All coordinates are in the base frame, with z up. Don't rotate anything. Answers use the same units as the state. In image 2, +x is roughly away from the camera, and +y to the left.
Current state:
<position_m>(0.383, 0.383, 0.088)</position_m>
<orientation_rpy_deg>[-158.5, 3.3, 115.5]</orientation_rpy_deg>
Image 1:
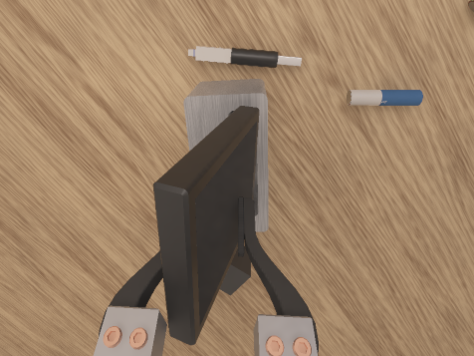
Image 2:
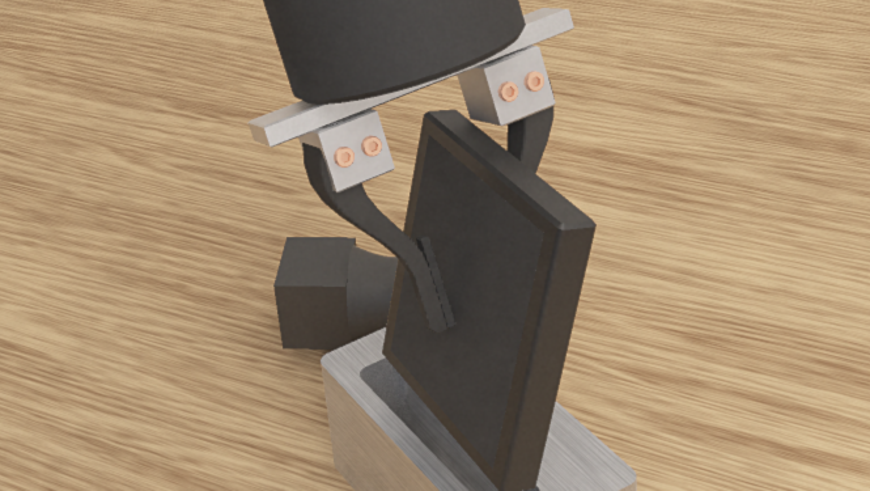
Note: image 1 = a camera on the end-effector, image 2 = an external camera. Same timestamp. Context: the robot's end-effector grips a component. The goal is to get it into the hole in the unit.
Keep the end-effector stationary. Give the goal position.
(0.383, 0.383, 0.088)
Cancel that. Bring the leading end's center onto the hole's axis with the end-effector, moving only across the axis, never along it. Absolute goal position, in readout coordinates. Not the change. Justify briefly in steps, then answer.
Now at (0.383, 0.383, 0.088)
Move by (0.008, 0.003, 0.000)
x: 0.383 + 0.008 = 0.391
y: 0.383 + 0.003 = 0.386
z: 0.088 + 0.000 = 0.088
Answer: (0.391, 0.386, 0.088)
